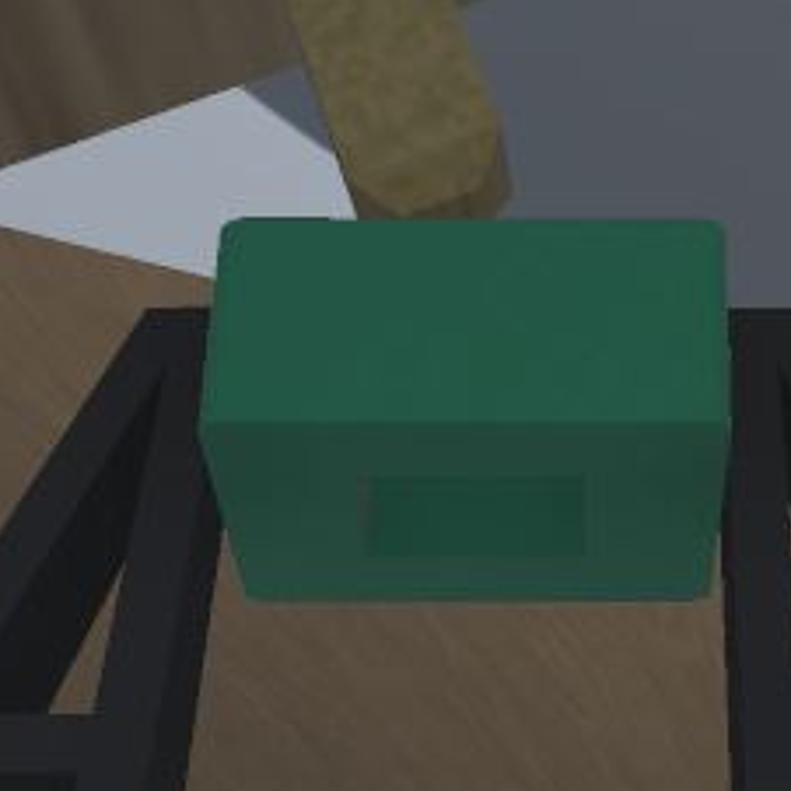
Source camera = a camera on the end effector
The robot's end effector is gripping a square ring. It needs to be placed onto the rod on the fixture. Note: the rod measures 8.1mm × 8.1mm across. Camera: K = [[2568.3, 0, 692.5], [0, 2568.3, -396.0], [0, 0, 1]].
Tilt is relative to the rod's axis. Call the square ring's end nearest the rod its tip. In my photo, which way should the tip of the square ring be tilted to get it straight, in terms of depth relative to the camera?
Toward the camera
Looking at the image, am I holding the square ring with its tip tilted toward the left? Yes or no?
No
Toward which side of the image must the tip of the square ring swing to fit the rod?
Left
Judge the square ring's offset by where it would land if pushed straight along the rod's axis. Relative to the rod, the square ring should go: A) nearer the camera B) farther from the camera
A
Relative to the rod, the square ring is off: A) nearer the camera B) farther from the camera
B
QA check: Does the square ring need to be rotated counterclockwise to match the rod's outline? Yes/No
Yes
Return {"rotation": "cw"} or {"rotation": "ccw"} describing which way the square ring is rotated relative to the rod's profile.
{"rotation": "cw"}
